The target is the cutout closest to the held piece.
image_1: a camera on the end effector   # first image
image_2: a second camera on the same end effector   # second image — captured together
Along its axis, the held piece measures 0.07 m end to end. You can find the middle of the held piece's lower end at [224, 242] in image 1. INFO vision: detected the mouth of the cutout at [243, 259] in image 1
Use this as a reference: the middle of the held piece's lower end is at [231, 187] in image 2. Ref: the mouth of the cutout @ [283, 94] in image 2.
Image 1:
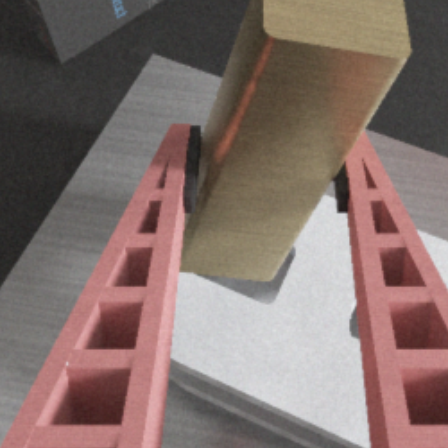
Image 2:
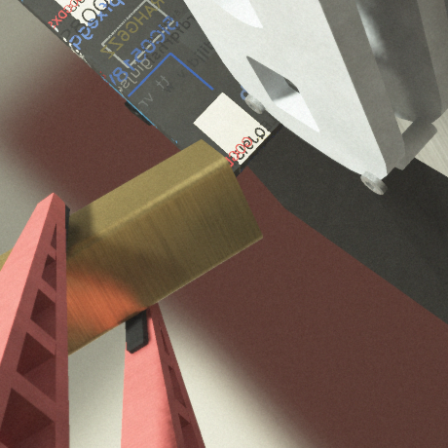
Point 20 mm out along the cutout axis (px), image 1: [237, 219]
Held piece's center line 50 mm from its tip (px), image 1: [294, 93]
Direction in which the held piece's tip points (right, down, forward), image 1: [-0.25, 0.62, 0.74]
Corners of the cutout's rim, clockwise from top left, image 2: [243, 53], [294, 83], [321, 134], [273, 103]
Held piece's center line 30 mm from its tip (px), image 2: [106, 261]
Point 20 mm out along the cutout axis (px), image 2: [221, 159]
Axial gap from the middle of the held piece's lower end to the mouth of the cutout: 23.4 mm
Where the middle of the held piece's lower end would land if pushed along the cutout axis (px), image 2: [305, 107]
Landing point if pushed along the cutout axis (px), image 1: [231, 286]
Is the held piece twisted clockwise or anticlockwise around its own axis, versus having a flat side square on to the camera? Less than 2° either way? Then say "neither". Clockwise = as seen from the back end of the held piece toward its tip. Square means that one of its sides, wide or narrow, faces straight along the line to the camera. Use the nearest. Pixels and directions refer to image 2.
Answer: Clockwise
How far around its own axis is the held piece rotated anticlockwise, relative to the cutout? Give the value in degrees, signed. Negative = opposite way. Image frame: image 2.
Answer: 24
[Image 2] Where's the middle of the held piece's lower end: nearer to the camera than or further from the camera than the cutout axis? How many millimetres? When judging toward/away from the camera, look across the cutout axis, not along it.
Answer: Nearer, 4.2 mm
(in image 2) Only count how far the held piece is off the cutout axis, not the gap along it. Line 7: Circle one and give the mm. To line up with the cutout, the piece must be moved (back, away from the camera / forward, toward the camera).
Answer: Back, away from the camera, 4.2 mm
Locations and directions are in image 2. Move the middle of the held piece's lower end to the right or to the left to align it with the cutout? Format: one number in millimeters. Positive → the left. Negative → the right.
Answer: 5.4
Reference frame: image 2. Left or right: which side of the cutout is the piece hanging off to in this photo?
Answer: right
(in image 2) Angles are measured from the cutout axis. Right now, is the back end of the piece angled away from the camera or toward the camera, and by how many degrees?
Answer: Toward the camera, 6 degrees
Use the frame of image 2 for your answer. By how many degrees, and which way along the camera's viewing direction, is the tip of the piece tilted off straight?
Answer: 6° away from the camera
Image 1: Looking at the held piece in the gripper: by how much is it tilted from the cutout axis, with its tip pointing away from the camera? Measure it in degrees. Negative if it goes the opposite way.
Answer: 0
